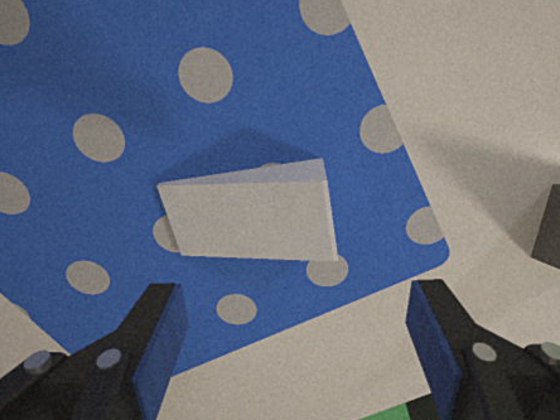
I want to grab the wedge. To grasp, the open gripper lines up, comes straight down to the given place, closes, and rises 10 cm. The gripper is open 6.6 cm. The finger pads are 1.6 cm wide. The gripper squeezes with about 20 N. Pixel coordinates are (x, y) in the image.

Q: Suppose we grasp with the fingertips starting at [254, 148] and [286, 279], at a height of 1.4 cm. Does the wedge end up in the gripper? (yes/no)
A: yes
